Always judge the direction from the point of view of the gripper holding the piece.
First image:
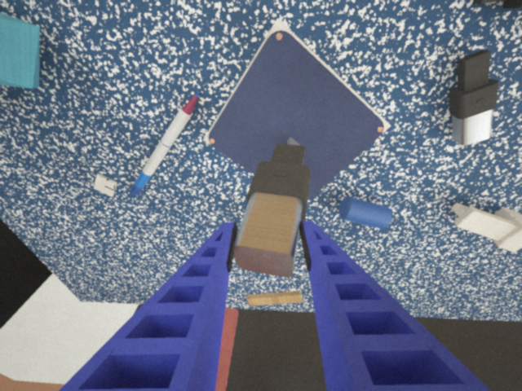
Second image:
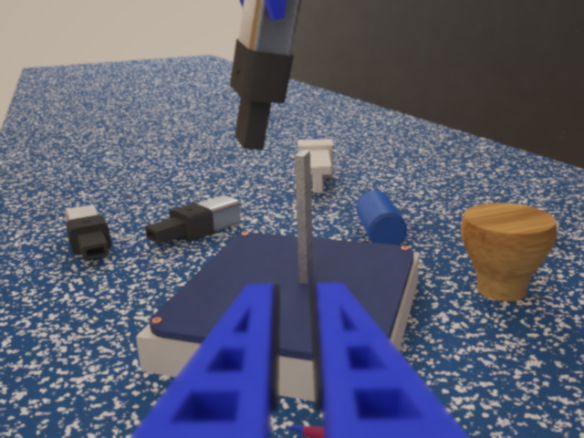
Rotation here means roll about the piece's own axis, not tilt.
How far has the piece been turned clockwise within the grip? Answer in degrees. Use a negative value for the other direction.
-2
